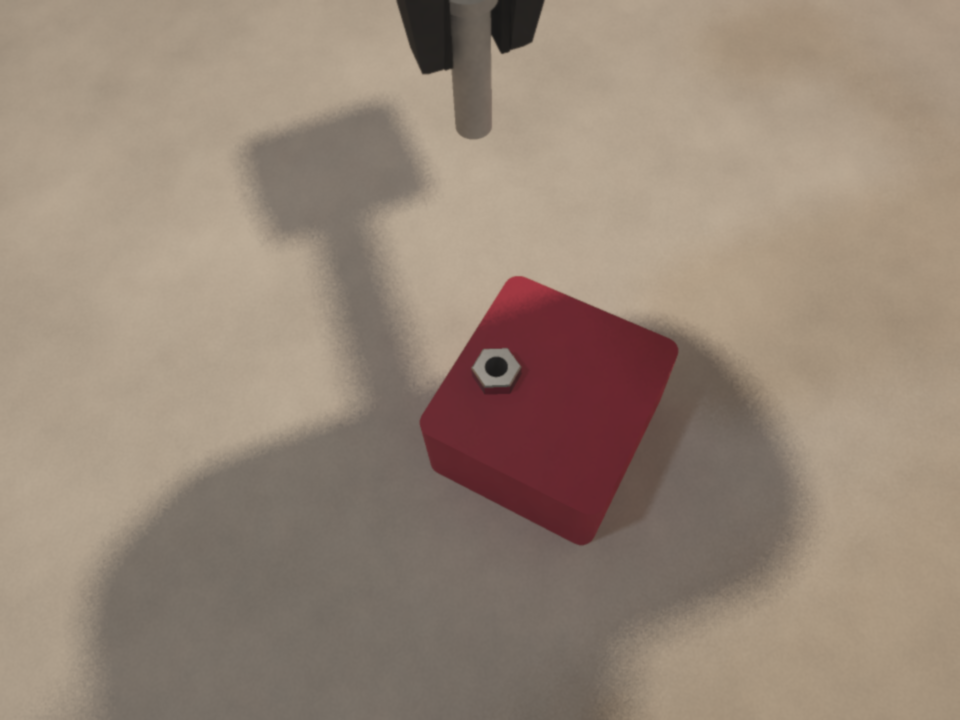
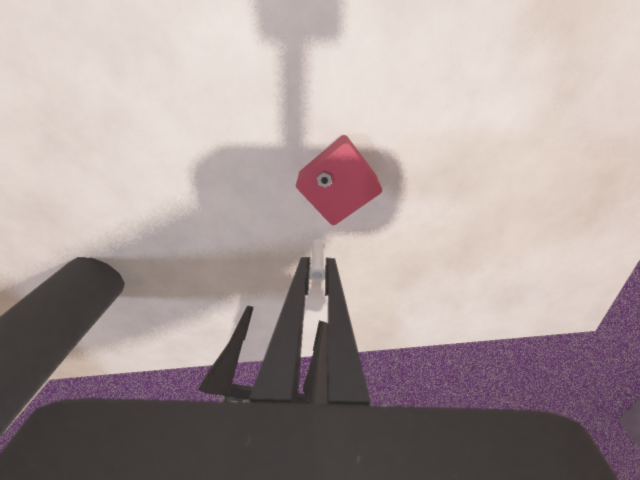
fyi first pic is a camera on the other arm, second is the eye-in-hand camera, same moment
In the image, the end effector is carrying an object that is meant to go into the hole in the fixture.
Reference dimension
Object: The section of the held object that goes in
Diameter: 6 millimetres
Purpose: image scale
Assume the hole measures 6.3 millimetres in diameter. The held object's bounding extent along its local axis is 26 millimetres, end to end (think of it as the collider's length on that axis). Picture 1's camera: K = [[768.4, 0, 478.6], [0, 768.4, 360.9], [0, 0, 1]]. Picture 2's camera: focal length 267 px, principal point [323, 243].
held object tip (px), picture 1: [473, 125]
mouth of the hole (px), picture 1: [496, 366]
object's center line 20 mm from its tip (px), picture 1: [469, 20]
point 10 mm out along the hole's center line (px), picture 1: [495, 348]
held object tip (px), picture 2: [318, 243]
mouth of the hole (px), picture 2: [324, 180]
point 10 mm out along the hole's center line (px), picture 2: [324, 185]
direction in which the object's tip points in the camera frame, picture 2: [0.00, -0.58, 0.82]
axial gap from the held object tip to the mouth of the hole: 88.2 mm
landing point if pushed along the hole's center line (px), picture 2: [321, 182]
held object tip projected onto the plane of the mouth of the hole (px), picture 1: [489, 373]
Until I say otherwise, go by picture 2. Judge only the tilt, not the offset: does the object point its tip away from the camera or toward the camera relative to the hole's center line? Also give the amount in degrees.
toward, 1 deg
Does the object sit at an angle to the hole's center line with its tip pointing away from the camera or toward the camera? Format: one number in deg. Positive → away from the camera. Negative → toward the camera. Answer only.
-1
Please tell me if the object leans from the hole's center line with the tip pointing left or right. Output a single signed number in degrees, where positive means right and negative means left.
-1
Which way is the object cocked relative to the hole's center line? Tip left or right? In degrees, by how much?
left, 1 deg
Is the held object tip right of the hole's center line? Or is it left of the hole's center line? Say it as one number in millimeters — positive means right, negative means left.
-2.3
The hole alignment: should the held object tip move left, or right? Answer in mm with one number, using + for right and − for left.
+2.3
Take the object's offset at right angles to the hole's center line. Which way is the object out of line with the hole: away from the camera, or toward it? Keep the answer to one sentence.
It is out of line away from the camera.
